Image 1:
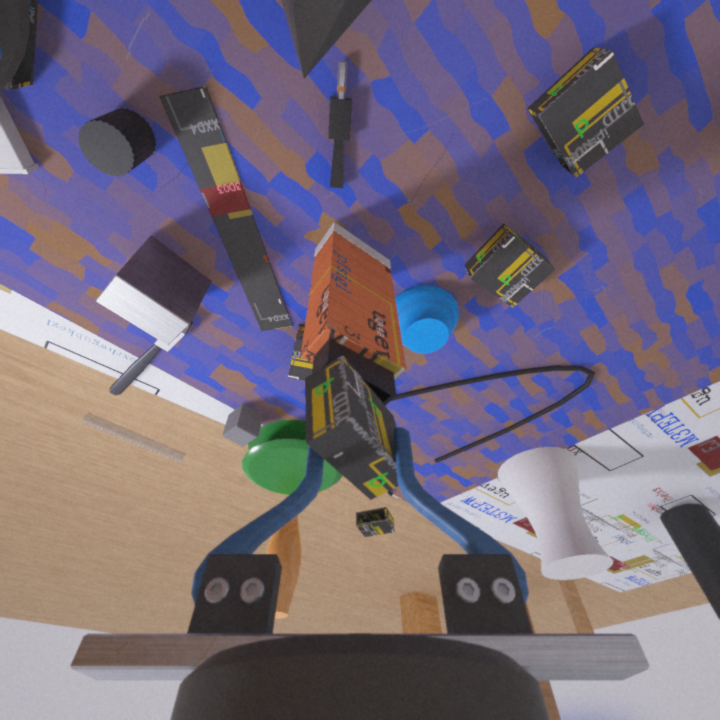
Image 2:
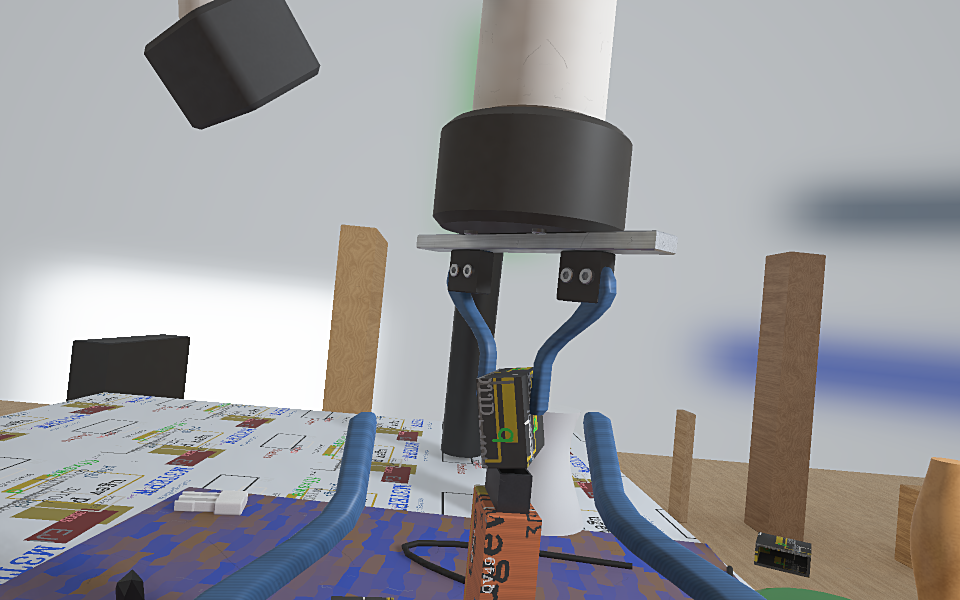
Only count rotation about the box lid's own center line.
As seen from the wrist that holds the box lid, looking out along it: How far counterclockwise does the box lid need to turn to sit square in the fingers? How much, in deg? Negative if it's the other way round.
-32

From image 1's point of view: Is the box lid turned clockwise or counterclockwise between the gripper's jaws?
Counterclockwise

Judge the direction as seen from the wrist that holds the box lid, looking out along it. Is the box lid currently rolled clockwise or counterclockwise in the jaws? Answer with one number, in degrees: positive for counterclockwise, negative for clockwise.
32
